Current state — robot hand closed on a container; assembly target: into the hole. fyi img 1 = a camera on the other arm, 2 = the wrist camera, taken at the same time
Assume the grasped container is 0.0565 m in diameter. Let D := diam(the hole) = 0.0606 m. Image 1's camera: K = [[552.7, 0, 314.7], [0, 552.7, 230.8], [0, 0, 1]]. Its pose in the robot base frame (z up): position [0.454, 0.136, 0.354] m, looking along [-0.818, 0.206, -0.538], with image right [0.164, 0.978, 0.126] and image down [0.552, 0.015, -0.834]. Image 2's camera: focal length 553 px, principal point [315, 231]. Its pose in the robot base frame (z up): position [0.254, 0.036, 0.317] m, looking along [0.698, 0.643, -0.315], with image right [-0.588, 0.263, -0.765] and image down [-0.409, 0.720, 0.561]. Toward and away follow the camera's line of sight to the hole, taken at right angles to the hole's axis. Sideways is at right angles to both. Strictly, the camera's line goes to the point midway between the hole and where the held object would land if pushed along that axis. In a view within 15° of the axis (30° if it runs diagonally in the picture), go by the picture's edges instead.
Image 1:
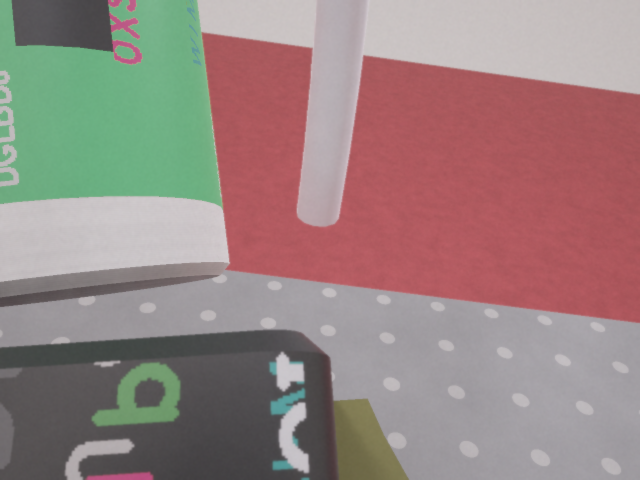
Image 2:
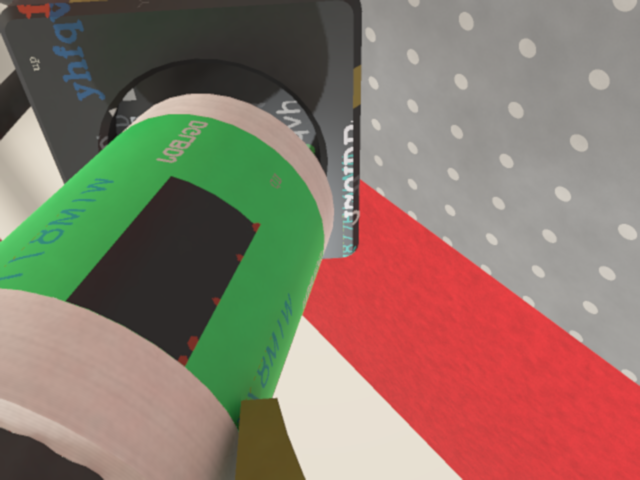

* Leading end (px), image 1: [77, 294]
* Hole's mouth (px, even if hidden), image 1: [75, 396]
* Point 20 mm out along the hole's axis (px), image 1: [85, 278]
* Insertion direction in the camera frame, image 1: [0.06, 0.93, -0.36]
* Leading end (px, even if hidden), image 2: [227, 195]
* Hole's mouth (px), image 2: [215, 166]
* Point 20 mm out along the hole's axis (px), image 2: [208, 210]
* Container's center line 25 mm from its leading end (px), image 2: [187, 256]
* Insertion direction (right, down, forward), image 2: [-0.05, -0.66, 0.75]
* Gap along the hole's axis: 18.9 mm
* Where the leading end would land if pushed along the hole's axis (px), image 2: [232, 154]
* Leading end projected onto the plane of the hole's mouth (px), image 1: [66, 401]
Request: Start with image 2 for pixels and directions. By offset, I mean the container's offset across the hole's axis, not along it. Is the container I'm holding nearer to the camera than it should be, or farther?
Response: It's nearer than it should be.
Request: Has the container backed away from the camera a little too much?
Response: No
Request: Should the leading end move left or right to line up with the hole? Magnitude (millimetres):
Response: 4.3 mm left
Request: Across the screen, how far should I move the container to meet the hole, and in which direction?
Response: 4.3 mm to the left
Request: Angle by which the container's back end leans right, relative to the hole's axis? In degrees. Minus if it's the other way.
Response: -17
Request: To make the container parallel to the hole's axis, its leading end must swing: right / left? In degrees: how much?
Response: 17° left
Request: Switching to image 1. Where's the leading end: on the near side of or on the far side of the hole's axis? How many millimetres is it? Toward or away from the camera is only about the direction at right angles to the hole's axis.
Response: 6.6 mm to the far side
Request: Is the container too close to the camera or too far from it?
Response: Too far
